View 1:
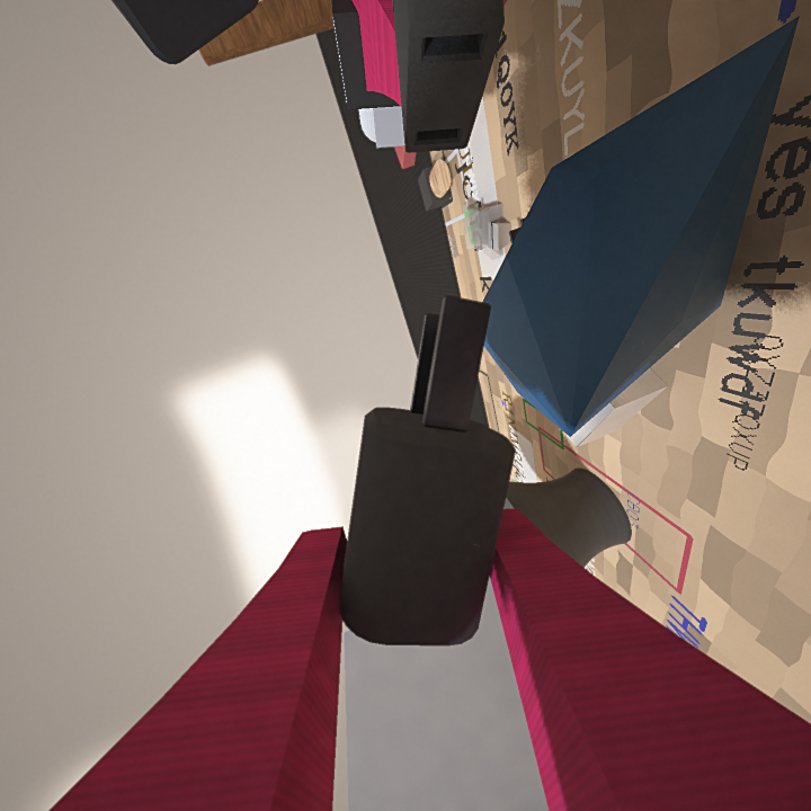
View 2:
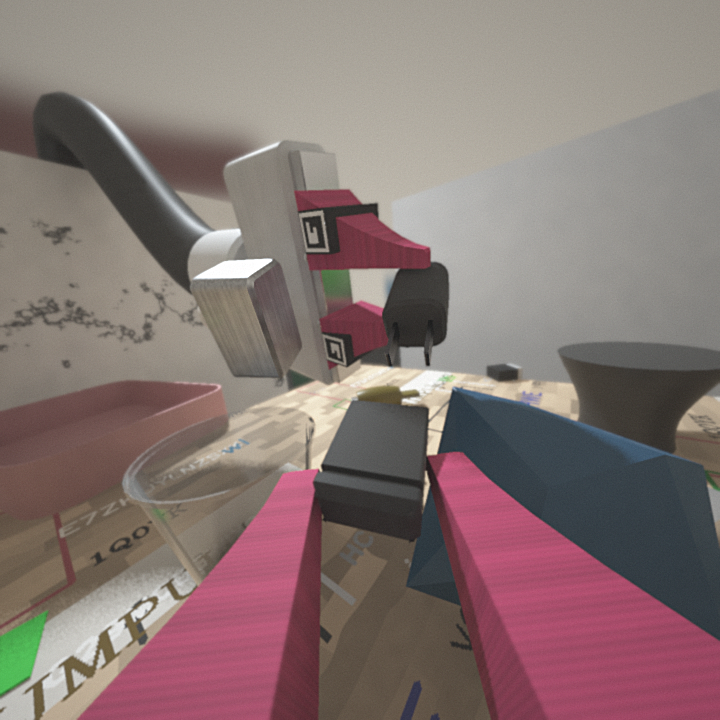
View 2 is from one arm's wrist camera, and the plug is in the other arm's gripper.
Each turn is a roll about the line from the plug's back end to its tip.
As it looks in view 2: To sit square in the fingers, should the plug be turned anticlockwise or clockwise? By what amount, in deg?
5 degrees clockwise
